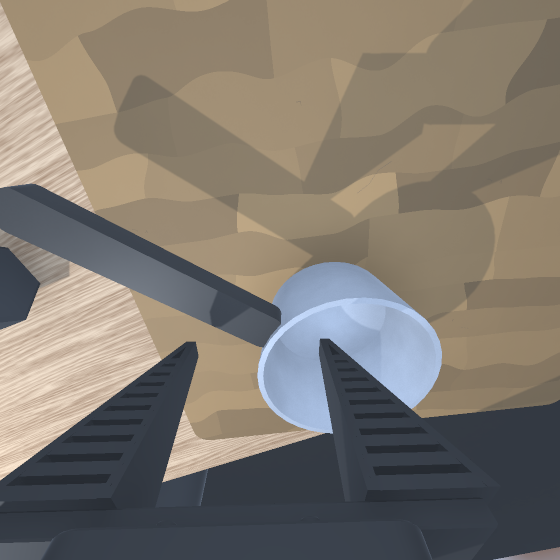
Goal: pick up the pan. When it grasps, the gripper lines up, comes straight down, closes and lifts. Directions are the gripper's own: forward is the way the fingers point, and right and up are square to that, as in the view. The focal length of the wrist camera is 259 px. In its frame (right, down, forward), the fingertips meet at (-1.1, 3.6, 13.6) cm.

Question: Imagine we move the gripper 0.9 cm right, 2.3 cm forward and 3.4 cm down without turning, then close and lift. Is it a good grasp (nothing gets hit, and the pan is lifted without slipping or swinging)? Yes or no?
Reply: Yes

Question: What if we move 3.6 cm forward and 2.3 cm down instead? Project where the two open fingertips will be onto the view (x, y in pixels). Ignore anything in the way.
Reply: (216, 339) and (309, 337)

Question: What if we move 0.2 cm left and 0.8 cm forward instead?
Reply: (197, 339) and (313, 337)

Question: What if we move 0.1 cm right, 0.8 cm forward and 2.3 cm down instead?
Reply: (208, 369) and (316, 366)

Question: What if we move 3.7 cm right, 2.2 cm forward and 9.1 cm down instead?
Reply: (272, 420) and (356, 418)

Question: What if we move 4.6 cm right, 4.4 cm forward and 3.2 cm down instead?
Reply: (282, 341) and (369, 339)

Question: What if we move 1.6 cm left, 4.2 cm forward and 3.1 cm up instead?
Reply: (181, 262) and (285, 261)

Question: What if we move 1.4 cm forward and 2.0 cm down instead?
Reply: (208, 358) and (313, 356)
